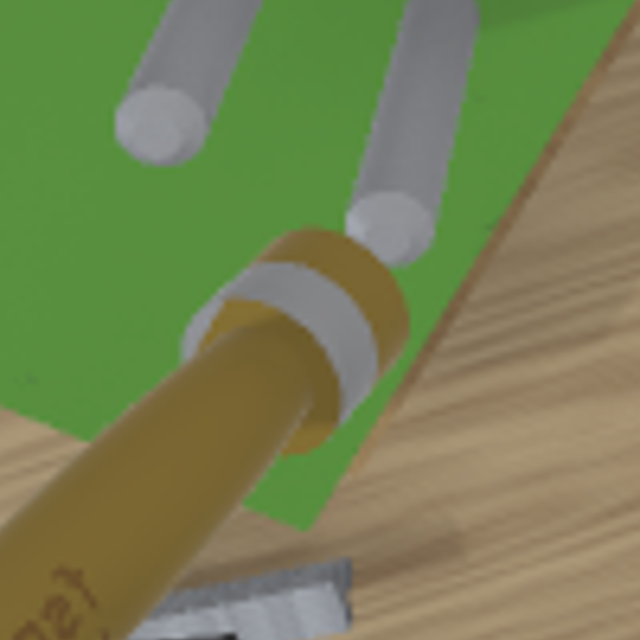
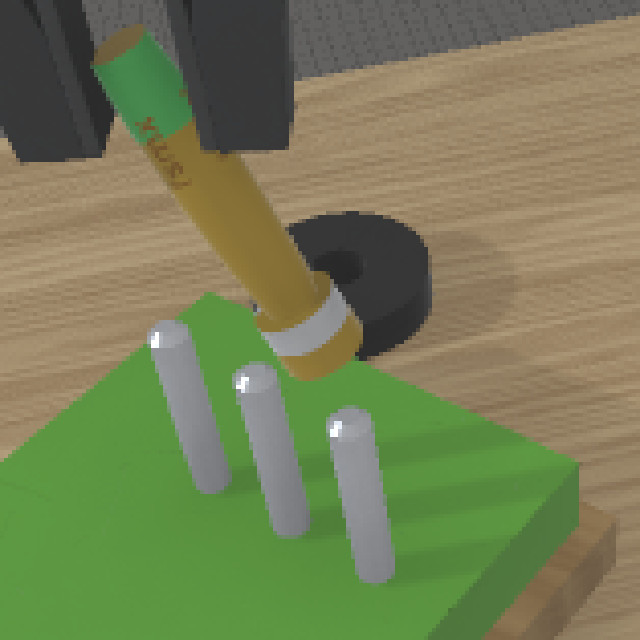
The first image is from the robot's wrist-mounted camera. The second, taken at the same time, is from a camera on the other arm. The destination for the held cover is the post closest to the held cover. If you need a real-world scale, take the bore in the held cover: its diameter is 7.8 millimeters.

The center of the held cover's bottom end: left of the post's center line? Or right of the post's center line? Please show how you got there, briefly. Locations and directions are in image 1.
Leading end at (334, 302), post at (386, 241)
Gap along the axis ≈ 11.8 mm
Pushed straight on, it lands at (357, 216)
Its miss has a component of 34.2 px left
Scale that way ≈ 12.58 px/mm
Offset = 34.2 / 12.58 = 2.7 mm
Answer: left
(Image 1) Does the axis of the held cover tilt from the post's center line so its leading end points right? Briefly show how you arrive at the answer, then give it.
Leading end at (334, 302)
30 mm back along its center line: (91, 555)
If it were straight, that would be at (258, 578)
The difference has a component of 170.5 px left
At about 16.09 px/mm, that's 170.5 / 16.09 = 10.6 mm
Its rear end leans asin(10.6 / 30) = 21° that way, so its leading end points right
Answer: yes
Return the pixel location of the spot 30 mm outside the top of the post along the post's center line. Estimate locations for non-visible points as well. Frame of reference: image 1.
(326, 485)
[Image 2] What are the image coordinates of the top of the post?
(348, 416)
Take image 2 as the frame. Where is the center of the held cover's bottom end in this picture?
(326, 350)
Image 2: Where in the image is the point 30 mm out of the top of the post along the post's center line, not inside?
(320, 265)
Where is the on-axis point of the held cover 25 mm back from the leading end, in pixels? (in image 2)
(239, 223)
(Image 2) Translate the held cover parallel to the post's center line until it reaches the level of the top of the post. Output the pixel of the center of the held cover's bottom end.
(336, 405)
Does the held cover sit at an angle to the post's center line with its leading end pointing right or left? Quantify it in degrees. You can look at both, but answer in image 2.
20° right
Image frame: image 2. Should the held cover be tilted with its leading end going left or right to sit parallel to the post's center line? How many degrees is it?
20° left
